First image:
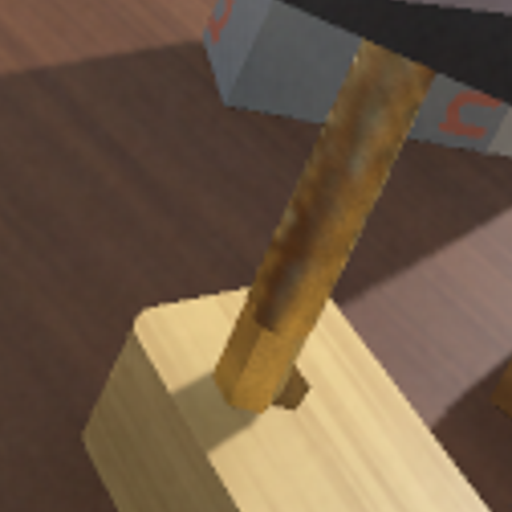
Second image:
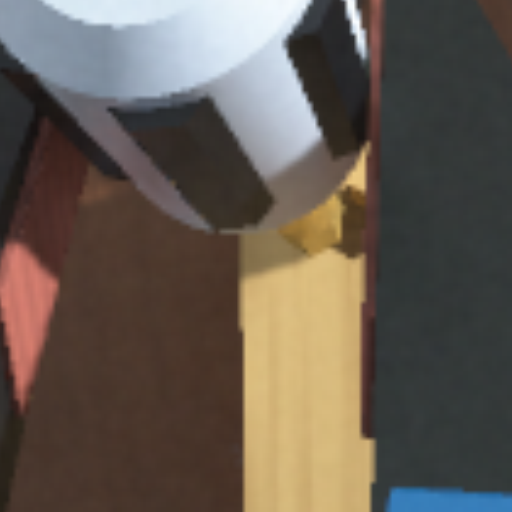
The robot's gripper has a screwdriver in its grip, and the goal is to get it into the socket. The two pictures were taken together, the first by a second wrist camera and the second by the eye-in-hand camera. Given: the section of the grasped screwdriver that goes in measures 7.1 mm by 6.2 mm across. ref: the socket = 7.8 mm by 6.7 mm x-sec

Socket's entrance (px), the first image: (275, 380)
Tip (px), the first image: (245, 387)
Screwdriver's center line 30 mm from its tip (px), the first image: (361, 137)
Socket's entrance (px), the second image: (351, 221)
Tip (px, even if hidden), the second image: (313, 223)
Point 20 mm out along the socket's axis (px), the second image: (340, 176)
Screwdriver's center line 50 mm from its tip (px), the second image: (235, 82)
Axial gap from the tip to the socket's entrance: 0 mm
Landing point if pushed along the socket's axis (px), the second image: (313, 223)
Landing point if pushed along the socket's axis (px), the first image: (244, 389)
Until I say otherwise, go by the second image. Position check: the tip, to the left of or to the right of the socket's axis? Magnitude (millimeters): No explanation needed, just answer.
Left, 4 mm
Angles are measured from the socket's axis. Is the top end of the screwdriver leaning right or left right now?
Left
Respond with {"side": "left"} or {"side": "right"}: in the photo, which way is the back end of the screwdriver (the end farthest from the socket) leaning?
{"side": "left"}
